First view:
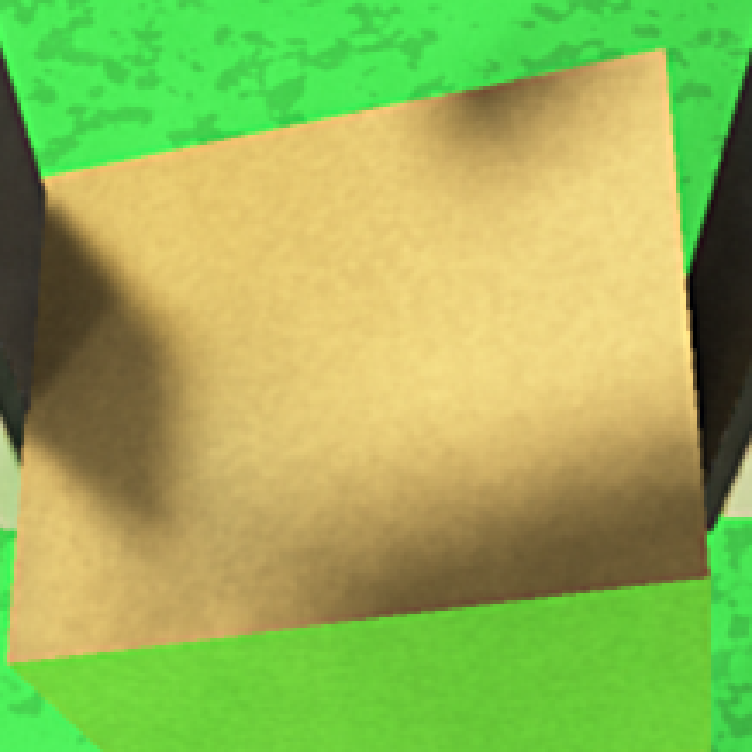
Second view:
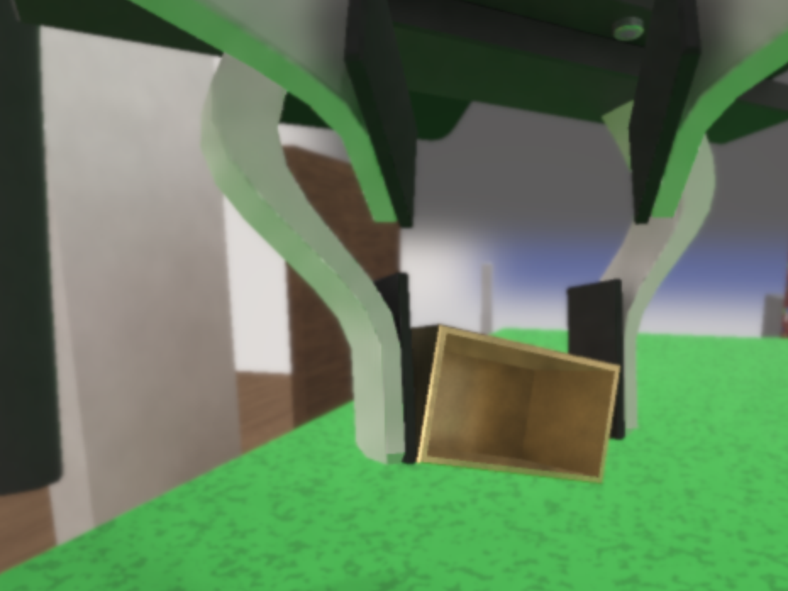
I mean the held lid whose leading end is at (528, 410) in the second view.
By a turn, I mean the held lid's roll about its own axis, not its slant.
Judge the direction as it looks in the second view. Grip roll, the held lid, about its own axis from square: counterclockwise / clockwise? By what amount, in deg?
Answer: clockwise, 12°
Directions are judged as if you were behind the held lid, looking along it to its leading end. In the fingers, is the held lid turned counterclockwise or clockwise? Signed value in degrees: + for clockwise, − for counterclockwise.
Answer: -12
